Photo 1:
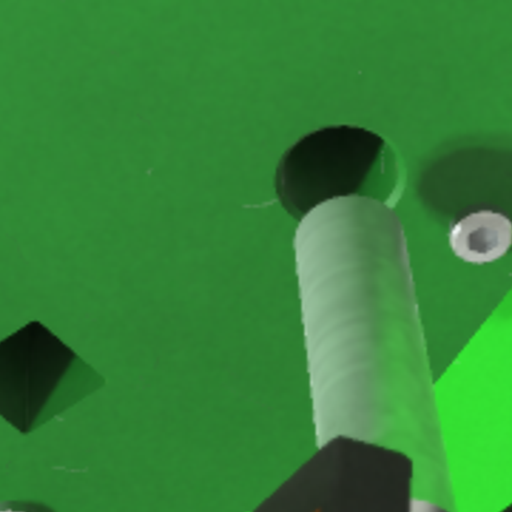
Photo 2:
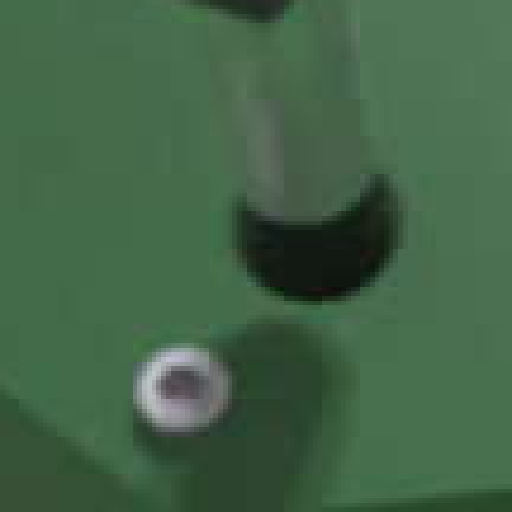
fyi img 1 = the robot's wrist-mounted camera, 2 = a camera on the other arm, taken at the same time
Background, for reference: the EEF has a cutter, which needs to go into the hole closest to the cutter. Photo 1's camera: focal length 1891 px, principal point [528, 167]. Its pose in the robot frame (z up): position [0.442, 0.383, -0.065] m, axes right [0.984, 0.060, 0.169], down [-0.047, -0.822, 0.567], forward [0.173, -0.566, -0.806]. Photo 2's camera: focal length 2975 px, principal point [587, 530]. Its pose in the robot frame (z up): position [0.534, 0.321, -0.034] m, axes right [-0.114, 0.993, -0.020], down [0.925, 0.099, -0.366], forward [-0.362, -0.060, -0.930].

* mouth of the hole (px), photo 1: [340, 178]
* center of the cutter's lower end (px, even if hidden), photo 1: [348, 233]
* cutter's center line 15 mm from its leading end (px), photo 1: [367, 354]
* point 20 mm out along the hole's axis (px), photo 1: [364, 331]
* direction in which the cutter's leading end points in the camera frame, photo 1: [-0.17, -0.57, 0.81]
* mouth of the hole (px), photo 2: [314, 228]
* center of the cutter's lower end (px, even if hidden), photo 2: [304, 164]
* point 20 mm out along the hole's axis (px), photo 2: [276, 59]
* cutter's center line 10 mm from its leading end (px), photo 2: [285, 77]
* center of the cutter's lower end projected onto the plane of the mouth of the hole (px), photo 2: [318, 226]
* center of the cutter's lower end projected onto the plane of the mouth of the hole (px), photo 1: [339, 176]
